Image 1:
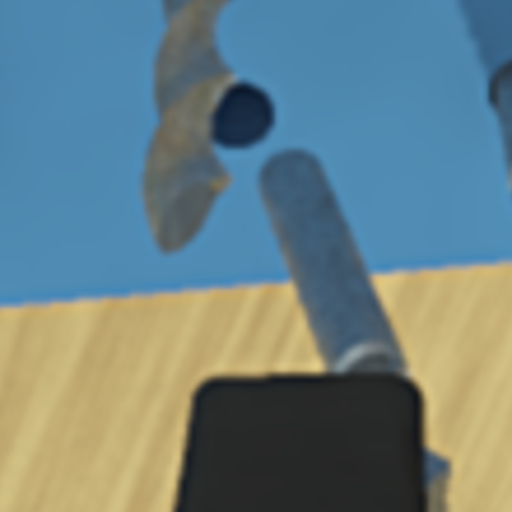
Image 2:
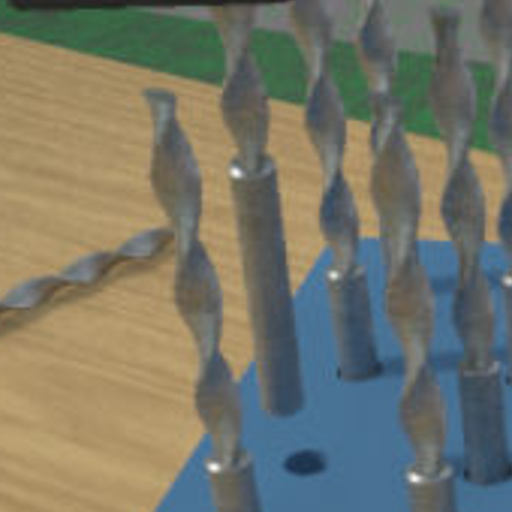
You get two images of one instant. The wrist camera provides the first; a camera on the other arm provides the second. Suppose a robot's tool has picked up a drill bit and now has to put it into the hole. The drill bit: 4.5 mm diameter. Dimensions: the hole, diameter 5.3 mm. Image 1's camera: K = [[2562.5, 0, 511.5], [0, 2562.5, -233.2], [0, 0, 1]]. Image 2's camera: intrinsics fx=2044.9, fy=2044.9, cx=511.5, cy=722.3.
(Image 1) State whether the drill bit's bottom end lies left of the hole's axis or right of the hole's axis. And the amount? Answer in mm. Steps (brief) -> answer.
Leading end at (290,177), hole at (236,115)
Gap along the axis ≈ 9.1 mm
Pushed straight in, it lands at (289,113)
Its miss has a component of 53.2 px right
Scale that way ≈ 14.51 px/mm
Offset = 53.2 / 14.51 = 3.7 mm
So: Right, 3.7 mm
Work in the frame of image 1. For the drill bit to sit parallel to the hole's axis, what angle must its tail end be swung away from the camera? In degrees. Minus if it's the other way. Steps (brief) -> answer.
Leading end at (290,177)
20 mm back along its center line: (343,309)
If it were straight, that would be at (291,344)
The difference has a component of 31.9 px toward the camera
At about 14.78 px/mm, that's 31.9 / 14.78 = 2.2 mm
Its tail end leans asin(2.2 / 20) = 6° that way, so its leading end points away from the camera
So: +6
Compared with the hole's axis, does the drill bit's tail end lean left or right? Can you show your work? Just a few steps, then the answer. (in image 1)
Leading end at (290,177)
20 mm back along its center line: (343,309)
If it were straight, that would be at (291,344)
The difference has a component of 50.6 px right
At about 17.1 px/mm, that's 50.6 / 17.1 = 3.0 mm
Its tail end leans asin(3.0 / 20) = 9° that way, so its leading end points left
So: Right
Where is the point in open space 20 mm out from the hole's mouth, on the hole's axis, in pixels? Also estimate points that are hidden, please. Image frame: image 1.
(231,266)
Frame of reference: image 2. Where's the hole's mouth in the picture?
(308,462)
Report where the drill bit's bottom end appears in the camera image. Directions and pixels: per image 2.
(283,406)
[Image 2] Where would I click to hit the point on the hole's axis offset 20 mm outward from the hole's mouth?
(280,294)
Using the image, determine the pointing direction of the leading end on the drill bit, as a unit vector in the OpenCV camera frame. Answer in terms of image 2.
[0.02, 0.66, 0.75]
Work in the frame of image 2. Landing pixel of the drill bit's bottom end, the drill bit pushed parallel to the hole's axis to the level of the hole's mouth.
(295,480)
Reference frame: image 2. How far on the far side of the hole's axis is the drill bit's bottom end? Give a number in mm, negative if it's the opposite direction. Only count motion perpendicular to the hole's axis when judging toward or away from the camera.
-3.3
